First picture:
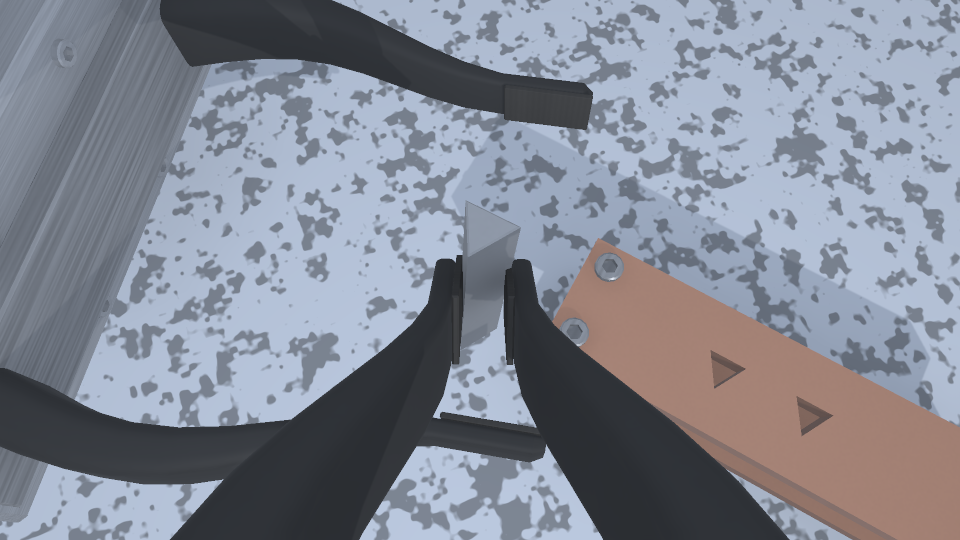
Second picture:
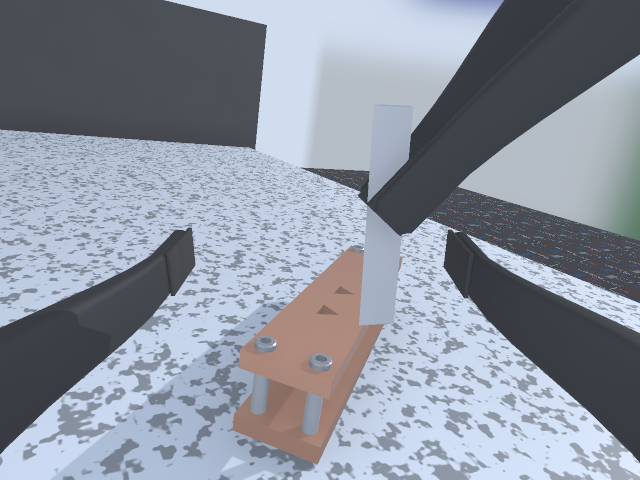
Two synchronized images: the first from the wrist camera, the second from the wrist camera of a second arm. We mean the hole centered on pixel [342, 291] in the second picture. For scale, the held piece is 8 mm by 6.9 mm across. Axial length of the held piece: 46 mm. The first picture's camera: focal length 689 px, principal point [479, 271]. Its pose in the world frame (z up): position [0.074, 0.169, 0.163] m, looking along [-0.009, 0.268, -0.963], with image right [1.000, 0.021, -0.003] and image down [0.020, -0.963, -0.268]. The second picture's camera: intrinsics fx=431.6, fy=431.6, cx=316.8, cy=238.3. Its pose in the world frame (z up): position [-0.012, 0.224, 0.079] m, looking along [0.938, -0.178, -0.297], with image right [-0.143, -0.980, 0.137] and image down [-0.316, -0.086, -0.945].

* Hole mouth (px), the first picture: [810, 415]
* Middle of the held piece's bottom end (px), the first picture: [472, 329]
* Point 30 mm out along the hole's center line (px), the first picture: [887, 404]
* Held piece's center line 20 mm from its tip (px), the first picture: [476, 295]
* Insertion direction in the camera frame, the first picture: [0.00, 0.27, 0.96]
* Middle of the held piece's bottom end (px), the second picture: [373, 320]
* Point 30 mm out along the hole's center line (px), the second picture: [354, 221]
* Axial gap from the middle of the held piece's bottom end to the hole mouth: 27 mm
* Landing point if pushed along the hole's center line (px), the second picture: [353, 420]
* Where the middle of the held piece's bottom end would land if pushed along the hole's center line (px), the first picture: [474, 352]
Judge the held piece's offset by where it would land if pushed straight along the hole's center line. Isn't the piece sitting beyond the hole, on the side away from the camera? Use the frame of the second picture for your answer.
No
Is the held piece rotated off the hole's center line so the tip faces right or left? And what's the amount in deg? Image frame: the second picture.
6.1° right
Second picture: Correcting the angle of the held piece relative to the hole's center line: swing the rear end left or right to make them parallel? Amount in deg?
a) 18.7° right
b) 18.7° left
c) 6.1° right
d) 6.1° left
c
